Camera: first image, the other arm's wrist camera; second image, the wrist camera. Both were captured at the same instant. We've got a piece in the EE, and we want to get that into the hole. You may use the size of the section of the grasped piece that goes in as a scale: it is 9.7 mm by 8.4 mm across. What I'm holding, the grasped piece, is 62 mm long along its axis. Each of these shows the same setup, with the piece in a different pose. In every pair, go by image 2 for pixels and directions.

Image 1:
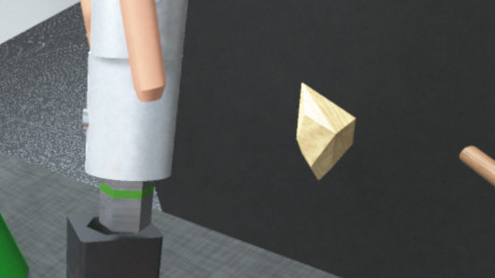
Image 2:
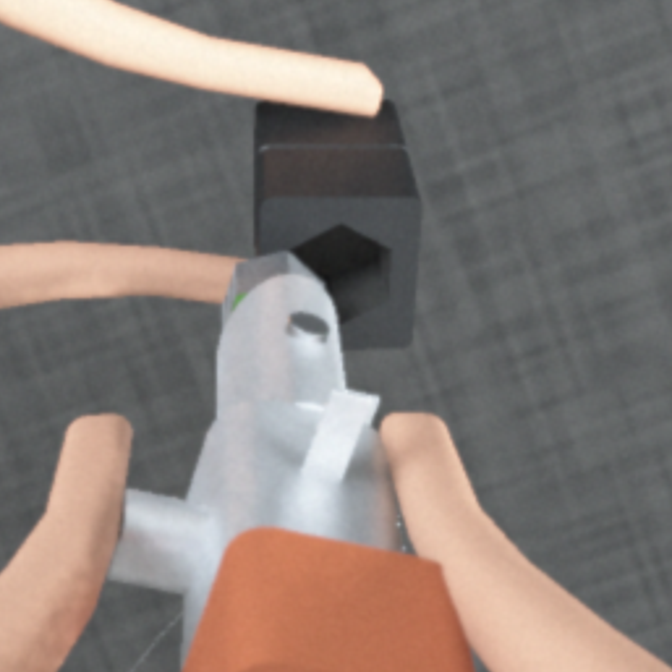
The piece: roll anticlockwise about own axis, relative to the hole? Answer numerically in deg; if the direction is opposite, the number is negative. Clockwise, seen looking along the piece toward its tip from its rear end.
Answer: -15
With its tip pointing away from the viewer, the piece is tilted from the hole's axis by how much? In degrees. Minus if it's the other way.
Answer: 0
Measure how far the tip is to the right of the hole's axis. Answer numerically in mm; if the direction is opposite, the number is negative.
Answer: -6
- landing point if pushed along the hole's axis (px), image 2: x=271, y=279

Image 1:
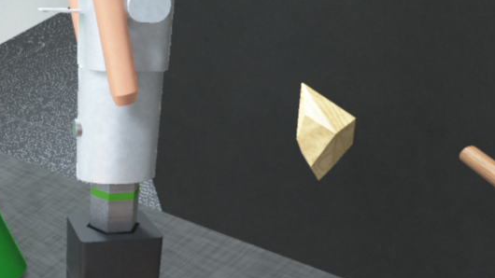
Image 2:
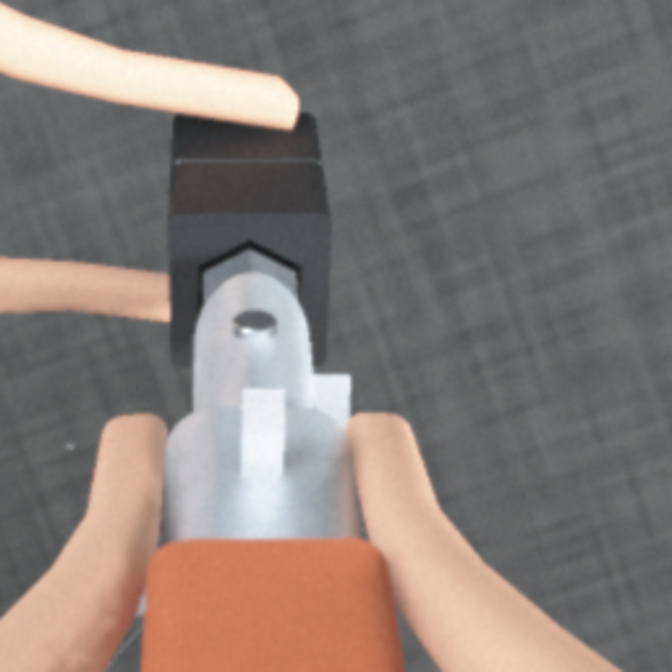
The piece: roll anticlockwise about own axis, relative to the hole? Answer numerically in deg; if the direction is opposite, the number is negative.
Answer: 0
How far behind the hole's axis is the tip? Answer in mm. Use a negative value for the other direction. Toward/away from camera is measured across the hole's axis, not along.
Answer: 0
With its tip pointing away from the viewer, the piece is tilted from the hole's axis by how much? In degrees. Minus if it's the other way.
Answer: 0
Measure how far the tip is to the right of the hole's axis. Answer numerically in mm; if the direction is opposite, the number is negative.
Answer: 0
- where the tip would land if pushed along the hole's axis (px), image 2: x=249, y=292

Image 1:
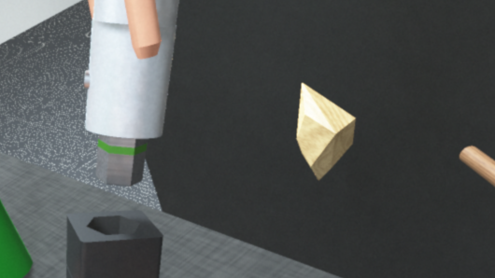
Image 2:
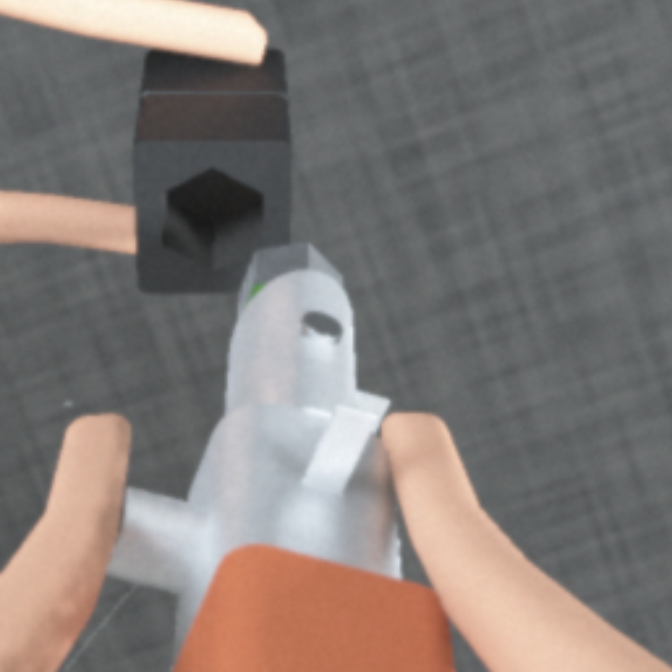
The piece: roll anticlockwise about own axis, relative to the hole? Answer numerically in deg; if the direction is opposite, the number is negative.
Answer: -18
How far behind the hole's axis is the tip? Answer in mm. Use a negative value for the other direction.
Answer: 3
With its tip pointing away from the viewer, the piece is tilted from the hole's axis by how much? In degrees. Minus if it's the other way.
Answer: -2
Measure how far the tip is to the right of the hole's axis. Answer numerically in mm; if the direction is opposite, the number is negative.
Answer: 7
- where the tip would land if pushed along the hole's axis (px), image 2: x=288, y=246

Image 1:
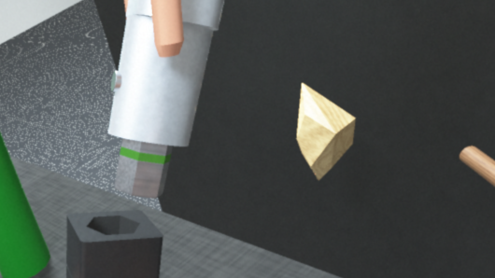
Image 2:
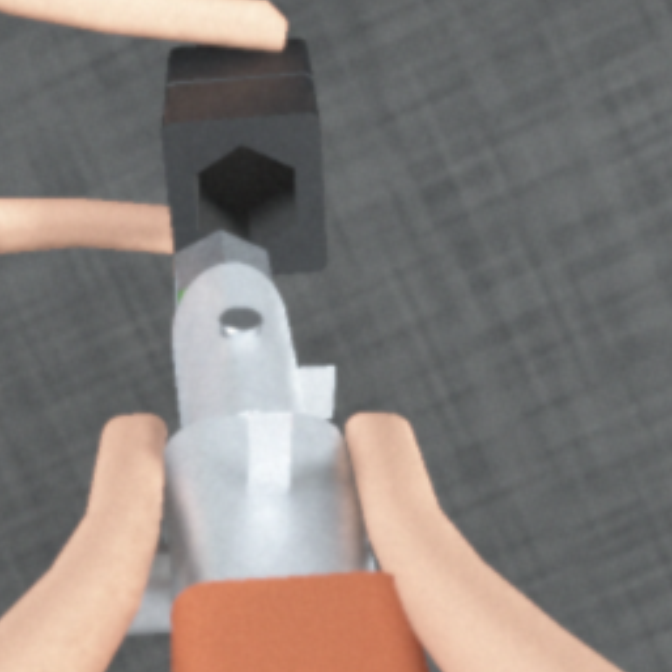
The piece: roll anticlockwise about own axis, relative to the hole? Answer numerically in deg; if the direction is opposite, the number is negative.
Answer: -4
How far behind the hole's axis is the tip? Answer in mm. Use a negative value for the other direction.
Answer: 4
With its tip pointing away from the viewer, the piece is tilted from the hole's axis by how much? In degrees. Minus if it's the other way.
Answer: -8
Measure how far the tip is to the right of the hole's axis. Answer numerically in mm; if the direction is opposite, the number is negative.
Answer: -3
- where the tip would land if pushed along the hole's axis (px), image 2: x=219, y=237

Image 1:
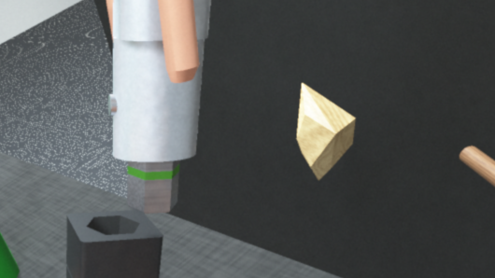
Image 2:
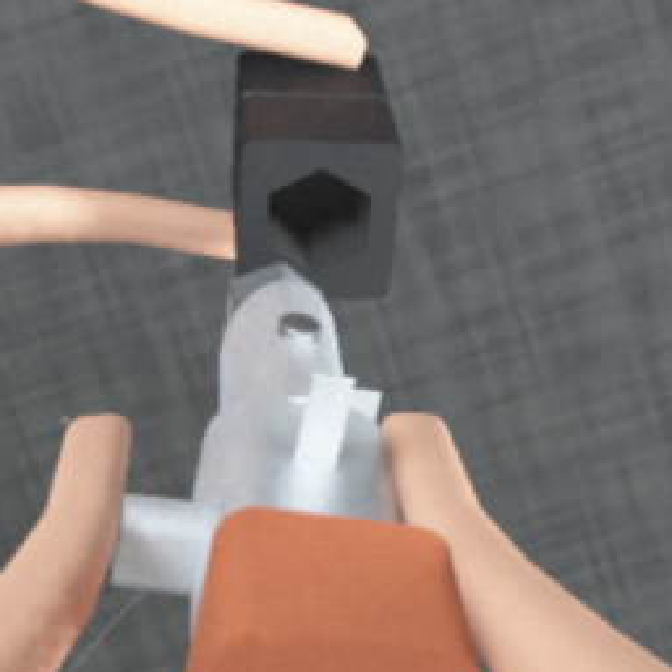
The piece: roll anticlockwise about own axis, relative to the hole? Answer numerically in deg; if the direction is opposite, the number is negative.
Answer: -7
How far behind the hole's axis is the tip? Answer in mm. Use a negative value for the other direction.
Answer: 5
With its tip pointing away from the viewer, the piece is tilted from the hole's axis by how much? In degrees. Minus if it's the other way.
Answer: 3
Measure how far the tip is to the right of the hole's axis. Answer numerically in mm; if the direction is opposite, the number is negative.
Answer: -5
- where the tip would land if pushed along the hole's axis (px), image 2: x=269, y=279
